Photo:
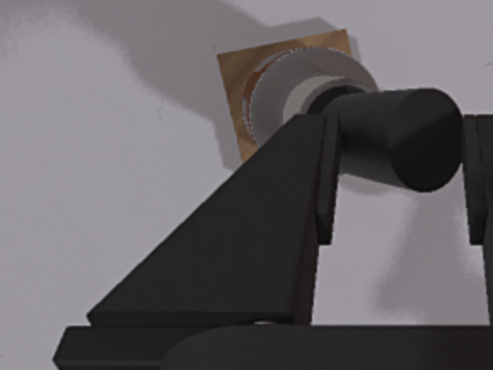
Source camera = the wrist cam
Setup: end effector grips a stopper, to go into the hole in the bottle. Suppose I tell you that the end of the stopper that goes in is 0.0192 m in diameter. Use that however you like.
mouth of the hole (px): [344, 126]
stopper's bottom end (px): [349, 133]
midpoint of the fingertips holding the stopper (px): [401, 130]
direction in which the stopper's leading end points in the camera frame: [-0.64, -0.04, 0.77]
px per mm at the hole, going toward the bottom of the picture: 4.1
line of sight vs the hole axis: 13 deg
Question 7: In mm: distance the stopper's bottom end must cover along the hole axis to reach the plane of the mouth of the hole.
Unclear when looking along the axis: roughly 0 to 16 mm. A look from the side would help.
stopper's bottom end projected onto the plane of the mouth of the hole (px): [338, 128]
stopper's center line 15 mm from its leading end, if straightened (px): [365, 141]
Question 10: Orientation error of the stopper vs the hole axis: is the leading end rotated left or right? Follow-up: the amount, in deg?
23 deg left
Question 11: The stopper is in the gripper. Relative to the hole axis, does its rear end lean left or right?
right
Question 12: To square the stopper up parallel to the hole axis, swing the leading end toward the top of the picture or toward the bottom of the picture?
up
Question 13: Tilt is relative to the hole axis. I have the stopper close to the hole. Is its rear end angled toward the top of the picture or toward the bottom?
Top
